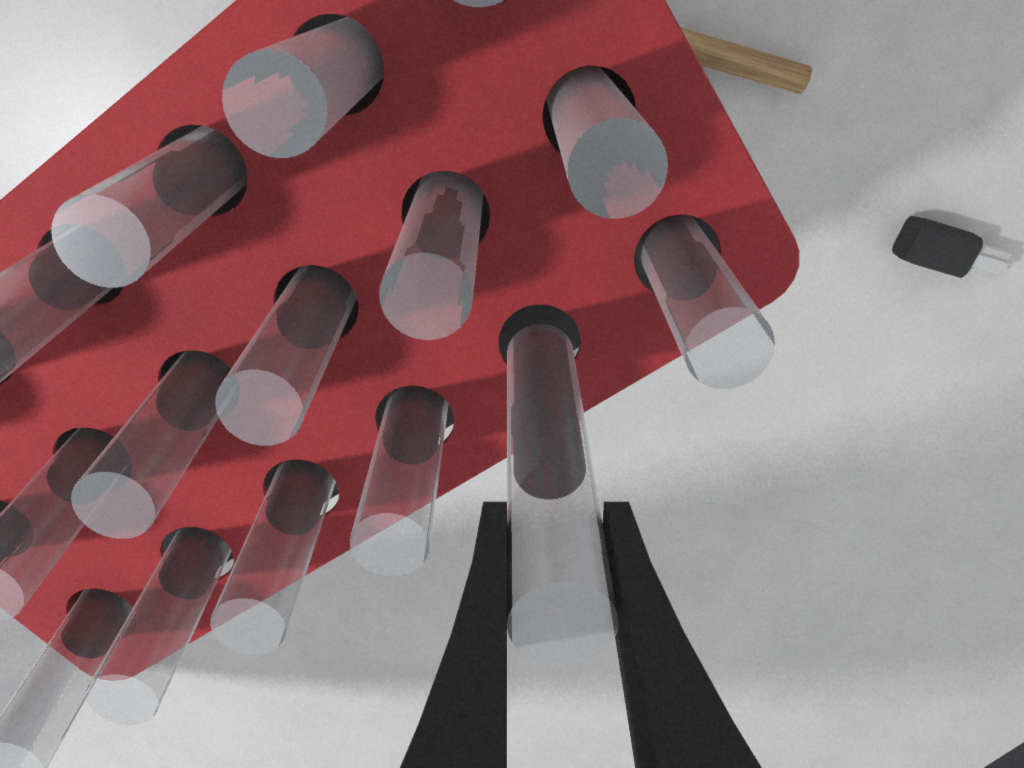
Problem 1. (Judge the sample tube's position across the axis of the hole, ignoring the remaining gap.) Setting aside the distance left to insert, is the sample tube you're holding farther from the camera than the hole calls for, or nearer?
Farther
